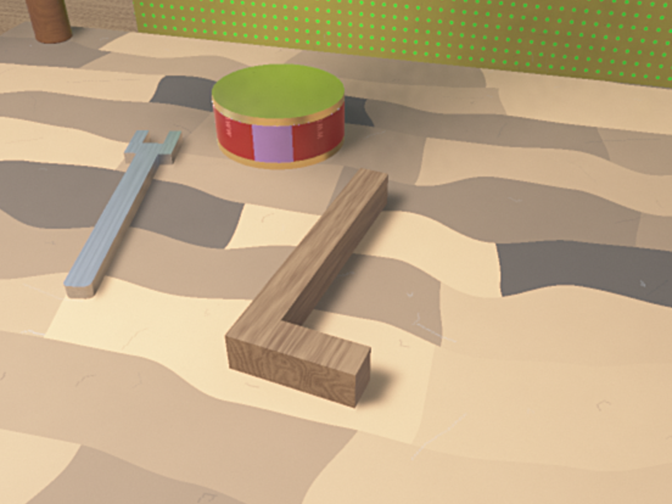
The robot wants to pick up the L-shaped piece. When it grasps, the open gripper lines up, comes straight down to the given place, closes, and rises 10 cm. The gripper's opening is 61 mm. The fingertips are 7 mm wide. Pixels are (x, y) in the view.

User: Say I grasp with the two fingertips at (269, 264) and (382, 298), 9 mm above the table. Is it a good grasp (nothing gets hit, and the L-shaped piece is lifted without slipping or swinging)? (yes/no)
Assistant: yes
